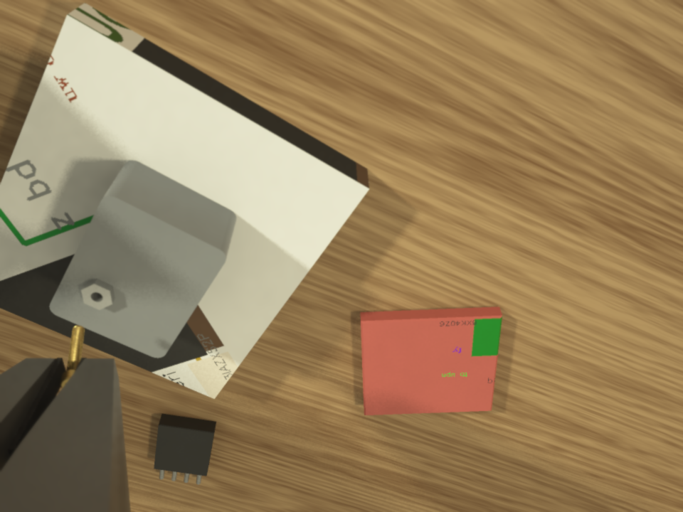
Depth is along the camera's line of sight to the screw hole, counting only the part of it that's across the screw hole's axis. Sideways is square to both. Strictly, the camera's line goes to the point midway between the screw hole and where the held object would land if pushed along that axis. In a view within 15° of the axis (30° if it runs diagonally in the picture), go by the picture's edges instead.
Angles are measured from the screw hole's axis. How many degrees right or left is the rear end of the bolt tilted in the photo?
11° right.

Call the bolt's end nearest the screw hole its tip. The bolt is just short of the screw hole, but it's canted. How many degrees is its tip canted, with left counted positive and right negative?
+11°

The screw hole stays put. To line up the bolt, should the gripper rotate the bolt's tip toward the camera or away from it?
Rotate the tip 8° toward the camera.

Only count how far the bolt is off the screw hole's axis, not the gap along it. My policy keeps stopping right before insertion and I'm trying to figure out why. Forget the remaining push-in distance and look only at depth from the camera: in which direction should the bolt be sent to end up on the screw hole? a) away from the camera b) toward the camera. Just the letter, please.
b

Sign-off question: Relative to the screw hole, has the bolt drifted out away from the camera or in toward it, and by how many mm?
Out away from the camera, 3 mm

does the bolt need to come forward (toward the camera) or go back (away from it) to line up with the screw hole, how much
forward, 3 mm
